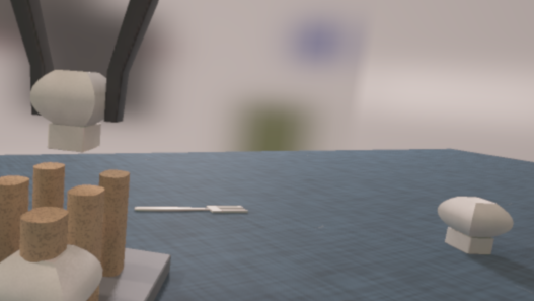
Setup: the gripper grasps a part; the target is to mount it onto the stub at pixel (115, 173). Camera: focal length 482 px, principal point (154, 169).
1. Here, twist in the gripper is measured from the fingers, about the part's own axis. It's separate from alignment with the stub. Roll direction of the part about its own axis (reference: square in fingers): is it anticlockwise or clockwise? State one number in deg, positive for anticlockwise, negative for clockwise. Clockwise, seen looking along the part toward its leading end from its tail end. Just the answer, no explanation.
0

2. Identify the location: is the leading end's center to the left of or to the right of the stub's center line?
left

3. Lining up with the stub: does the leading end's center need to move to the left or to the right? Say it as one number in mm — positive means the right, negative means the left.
24

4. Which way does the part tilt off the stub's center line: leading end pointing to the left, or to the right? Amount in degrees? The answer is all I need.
0°

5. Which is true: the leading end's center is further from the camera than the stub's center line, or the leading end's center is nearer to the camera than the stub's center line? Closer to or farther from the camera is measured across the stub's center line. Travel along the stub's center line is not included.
further

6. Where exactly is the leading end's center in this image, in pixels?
(74, 147)

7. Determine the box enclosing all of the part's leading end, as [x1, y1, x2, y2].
[46, 142, 100, 152]

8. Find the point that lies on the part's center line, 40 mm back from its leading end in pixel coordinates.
(77, 77)

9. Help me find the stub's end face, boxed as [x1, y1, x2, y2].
[99, 169, 129, 177]

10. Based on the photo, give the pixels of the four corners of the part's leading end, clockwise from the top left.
(46, 148), (67, 142), (100, 146), (83, 152)

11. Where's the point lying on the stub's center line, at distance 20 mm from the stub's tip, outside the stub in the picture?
(117, 139)

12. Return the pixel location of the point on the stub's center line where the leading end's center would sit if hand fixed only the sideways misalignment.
(116, 152)

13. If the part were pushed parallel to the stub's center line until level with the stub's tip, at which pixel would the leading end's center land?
(73, 168)
